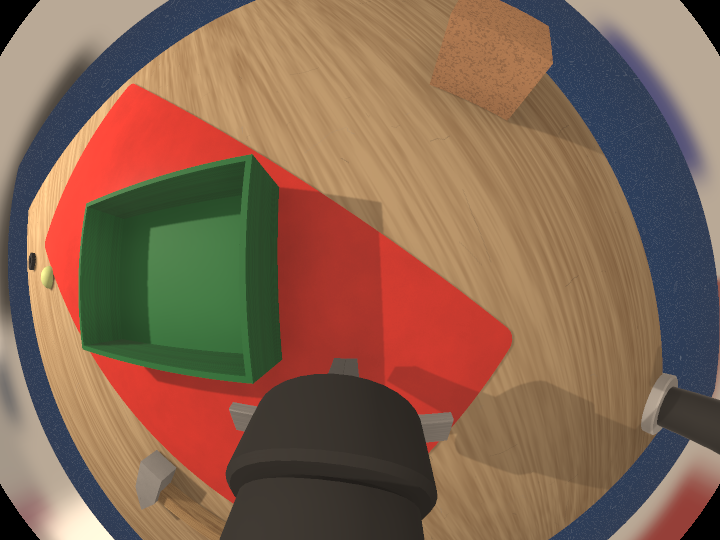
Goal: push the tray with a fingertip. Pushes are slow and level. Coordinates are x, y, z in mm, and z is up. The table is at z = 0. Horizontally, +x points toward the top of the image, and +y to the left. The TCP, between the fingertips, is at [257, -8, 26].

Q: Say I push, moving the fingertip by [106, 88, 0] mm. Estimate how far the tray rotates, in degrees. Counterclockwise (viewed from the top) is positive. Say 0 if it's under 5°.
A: 23

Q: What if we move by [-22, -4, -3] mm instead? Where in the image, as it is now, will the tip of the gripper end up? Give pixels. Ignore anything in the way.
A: [352, 397]

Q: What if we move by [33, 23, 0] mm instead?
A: [307, 312]
